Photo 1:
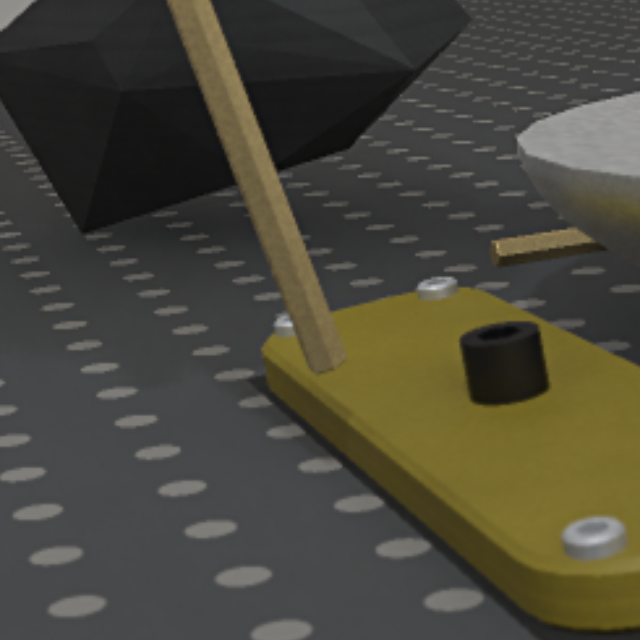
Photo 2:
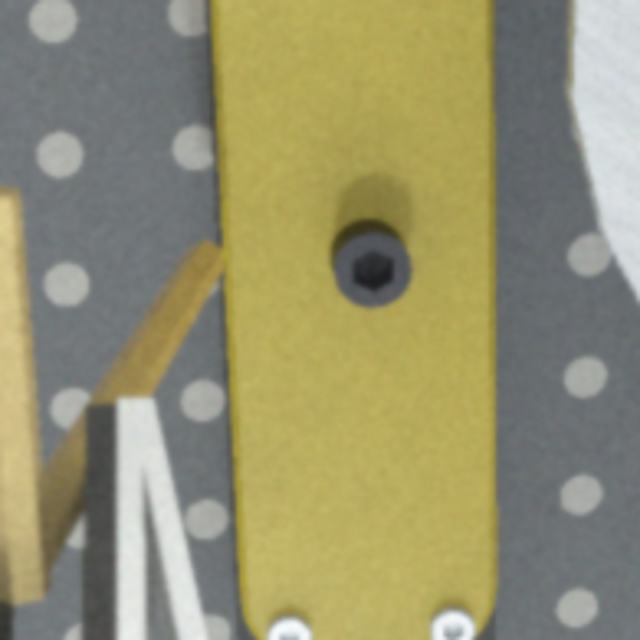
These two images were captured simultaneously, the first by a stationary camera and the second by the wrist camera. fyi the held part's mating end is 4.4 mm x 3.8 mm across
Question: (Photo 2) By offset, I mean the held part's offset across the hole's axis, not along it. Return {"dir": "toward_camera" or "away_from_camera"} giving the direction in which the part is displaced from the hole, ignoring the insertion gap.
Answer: {"dir": "toward_camera"}
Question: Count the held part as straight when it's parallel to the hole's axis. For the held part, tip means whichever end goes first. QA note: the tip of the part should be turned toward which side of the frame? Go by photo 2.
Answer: Left
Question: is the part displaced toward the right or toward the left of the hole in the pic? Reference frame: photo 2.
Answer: toward the left
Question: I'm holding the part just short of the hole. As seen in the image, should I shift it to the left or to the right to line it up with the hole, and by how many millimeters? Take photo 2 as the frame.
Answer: To the right, 17.2 mm
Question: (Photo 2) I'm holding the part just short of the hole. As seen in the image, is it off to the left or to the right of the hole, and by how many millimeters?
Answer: To the left, 17.2 mm
